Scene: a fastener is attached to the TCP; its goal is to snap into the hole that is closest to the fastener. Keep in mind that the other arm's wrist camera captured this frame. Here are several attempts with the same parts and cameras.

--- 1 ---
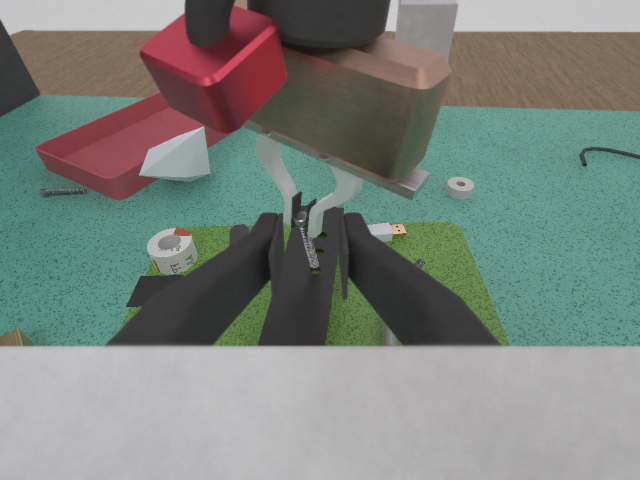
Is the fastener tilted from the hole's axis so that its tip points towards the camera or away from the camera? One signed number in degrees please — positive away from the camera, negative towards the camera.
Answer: 0

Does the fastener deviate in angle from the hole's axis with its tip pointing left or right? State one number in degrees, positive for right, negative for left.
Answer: 8

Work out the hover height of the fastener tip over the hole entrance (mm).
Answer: 4.3 mm

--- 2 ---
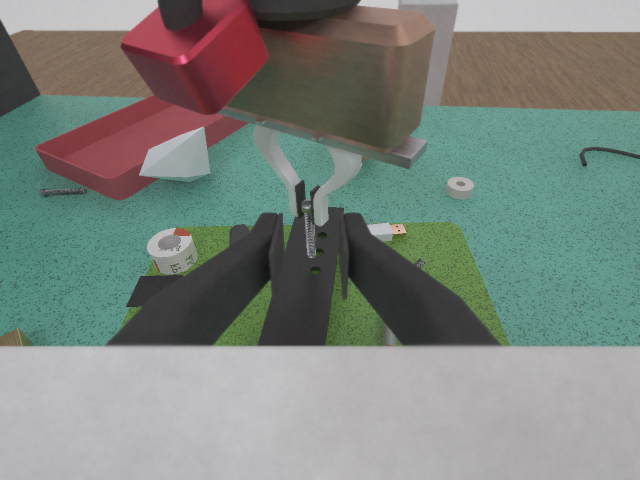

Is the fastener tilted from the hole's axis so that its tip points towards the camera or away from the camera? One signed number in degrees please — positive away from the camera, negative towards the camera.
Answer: 0

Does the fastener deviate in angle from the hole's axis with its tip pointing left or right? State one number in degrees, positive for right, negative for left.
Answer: 0

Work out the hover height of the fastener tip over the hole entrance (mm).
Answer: 10.1 mm

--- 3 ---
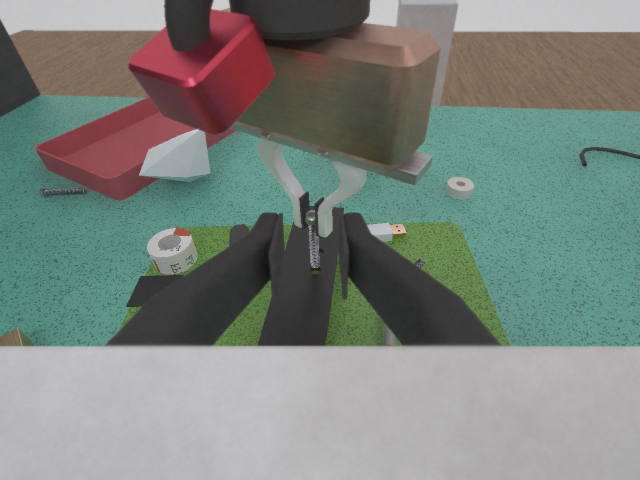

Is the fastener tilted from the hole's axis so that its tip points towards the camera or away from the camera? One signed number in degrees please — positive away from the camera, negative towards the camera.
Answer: 0

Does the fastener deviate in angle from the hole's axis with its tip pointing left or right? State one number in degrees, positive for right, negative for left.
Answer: 0

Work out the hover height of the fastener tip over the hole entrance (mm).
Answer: 4.7 mm

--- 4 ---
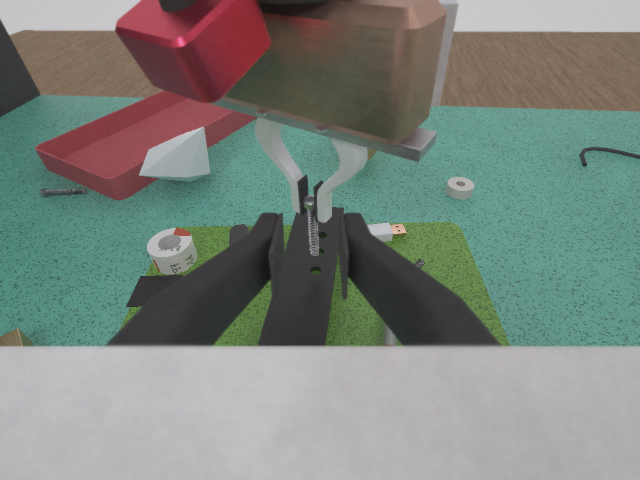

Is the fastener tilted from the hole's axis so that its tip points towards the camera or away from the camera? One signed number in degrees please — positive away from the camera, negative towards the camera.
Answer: 0

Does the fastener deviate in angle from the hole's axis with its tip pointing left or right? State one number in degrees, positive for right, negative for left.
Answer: 0

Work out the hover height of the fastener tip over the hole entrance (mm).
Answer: 15.9 mm

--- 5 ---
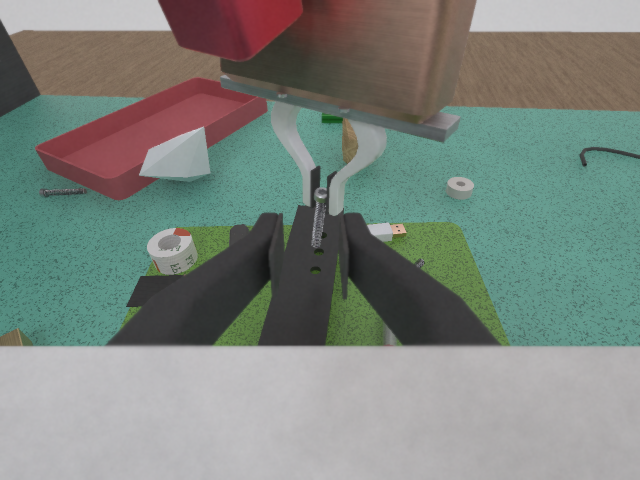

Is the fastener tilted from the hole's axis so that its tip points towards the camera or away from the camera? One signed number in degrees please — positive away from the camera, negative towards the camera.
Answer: 5

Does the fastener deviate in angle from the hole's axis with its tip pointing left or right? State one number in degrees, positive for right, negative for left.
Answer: -7

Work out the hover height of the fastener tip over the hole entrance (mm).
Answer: 22.3 mm

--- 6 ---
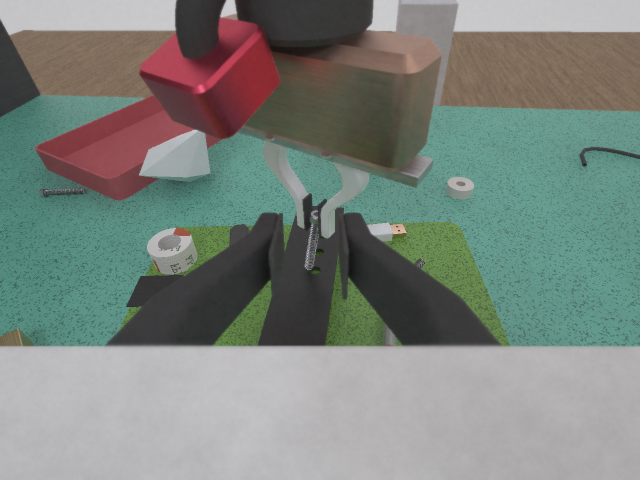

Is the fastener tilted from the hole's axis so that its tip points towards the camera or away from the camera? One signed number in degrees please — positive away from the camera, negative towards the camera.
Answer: -4

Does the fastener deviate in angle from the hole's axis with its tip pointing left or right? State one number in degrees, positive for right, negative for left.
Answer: -10

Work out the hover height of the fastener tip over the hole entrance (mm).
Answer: 2.2 mm

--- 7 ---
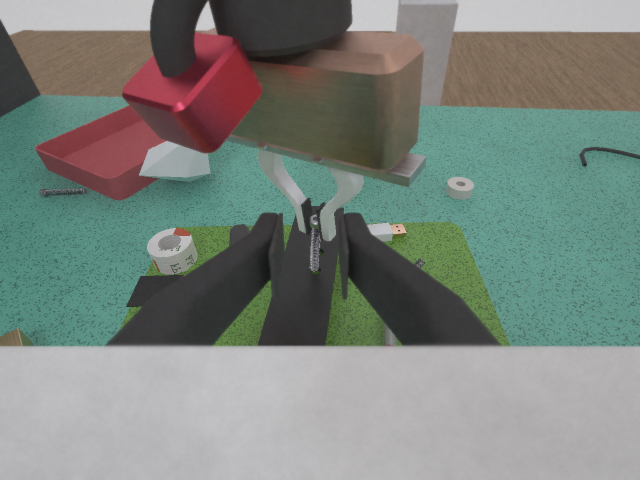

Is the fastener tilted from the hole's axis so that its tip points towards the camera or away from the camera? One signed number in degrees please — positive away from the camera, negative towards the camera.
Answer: 0

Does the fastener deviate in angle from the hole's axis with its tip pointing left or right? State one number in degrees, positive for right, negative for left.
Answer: -5

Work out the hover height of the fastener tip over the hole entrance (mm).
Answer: 0.4 mm

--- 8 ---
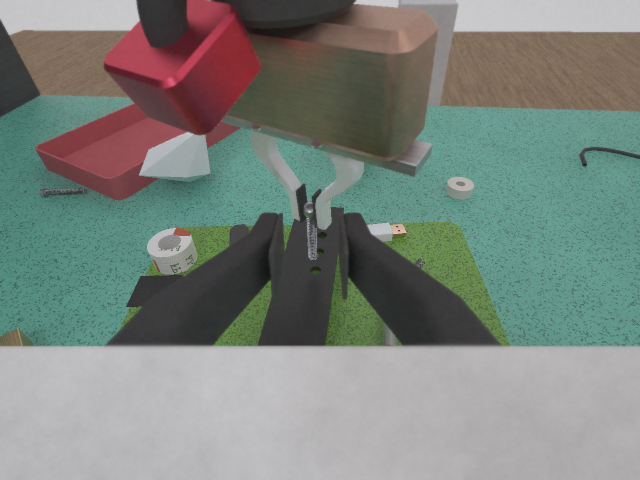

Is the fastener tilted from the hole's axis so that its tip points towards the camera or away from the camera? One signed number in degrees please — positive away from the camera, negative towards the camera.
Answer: 3

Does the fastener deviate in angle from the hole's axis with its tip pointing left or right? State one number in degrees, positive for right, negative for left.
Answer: -1

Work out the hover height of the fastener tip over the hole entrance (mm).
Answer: 12.2 mm
